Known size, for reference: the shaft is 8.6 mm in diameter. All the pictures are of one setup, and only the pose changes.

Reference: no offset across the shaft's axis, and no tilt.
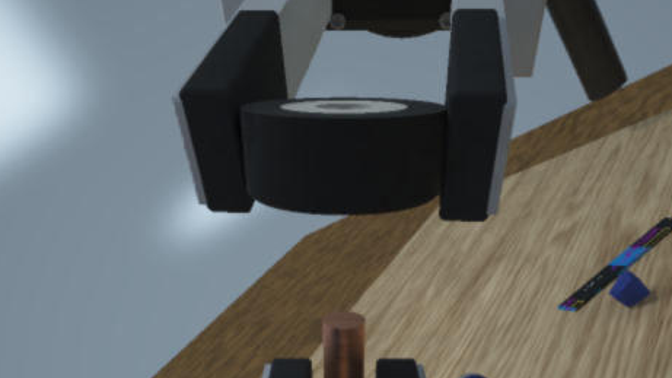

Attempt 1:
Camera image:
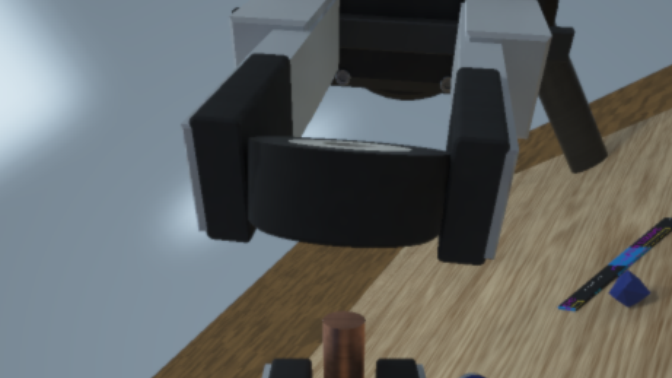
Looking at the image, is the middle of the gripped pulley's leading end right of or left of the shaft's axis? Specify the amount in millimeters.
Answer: 0.1 mm right
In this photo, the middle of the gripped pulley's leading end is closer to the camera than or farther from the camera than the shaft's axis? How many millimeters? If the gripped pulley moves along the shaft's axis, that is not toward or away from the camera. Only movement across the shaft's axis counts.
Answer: 2.2 mm closer
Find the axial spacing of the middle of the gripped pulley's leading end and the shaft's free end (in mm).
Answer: 19.1

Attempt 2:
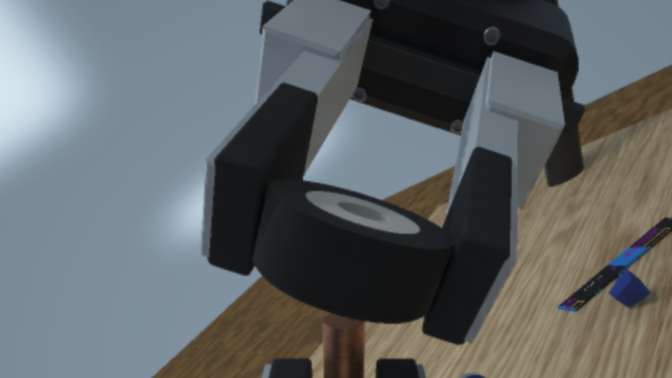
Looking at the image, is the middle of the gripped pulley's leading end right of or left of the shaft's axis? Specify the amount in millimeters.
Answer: 0.4 mm left
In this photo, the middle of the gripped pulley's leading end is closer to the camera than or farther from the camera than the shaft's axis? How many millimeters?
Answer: 2.9 mm closer
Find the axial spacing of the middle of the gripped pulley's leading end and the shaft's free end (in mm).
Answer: 8.8

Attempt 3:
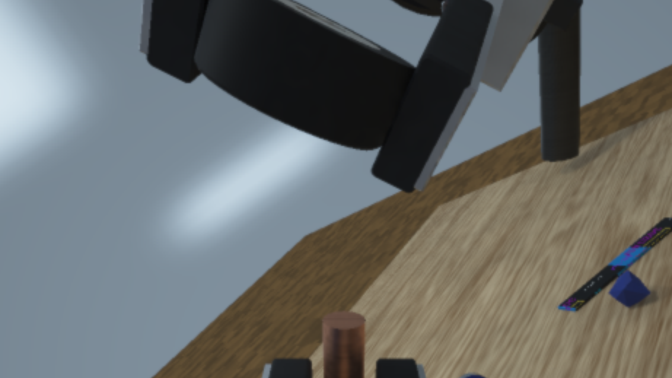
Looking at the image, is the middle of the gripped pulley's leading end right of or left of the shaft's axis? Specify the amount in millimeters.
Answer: 9.0 mm left
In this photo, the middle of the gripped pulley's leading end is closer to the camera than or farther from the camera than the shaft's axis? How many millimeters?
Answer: 4.7 mm farther
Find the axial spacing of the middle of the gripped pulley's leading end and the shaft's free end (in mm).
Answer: 38.5

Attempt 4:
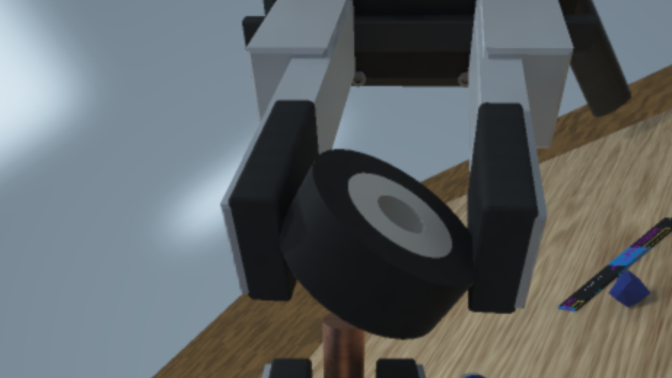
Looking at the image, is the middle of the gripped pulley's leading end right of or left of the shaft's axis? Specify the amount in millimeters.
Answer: 3.2 mm right
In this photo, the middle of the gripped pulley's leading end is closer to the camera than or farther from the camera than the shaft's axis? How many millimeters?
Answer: 2.8 mm closer
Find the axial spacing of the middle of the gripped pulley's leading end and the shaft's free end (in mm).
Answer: 10.9

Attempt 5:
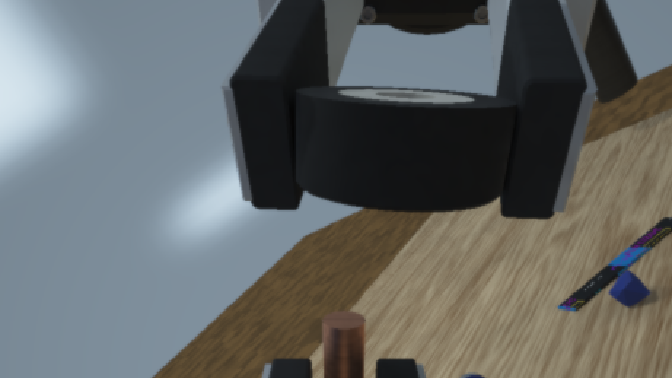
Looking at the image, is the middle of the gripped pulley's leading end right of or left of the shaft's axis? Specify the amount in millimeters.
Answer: 9.3 mm right
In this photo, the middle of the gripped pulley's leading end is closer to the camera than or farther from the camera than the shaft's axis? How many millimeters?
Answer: 5.6 mm closer
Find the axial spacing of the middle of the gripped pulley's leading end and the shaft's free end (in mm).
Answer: 27.0

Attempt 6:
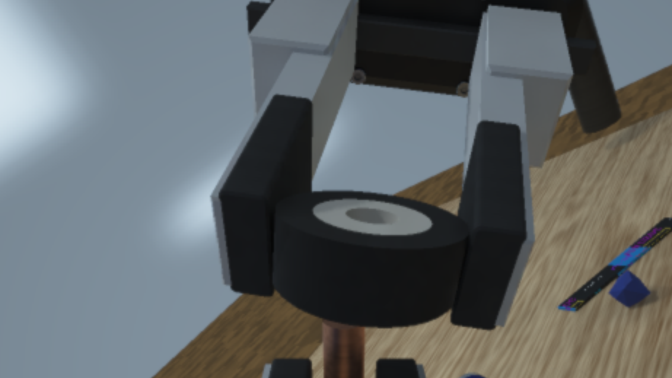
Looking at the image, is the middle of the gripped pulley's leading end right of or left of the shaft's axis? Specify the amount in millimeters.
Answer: 3.7 mm right
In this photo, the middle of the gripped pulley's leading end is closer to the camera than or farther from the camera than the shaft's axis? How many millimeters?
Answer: 3.1 mm closer
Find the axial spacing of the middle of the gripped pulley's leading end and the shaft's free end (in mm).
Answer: 7.8

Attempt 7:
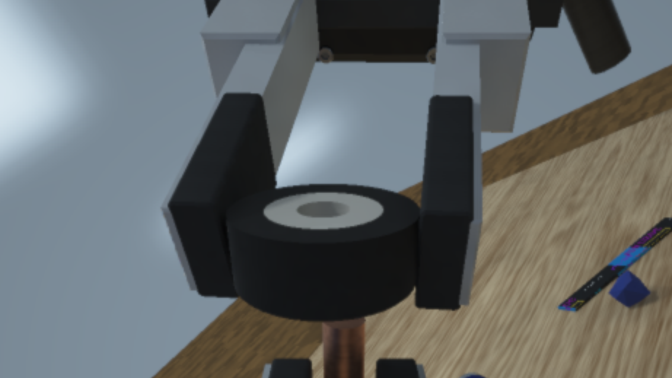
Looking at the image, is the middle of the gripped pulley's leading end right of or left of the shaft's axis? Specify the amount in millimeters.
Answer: 3.5 mm left
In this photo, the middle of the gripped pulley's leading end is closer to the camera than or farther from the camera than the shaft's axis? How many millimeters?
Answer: 1.7 mm closer
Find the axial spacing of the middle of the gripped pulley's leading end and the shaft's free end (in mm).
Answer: 8.6
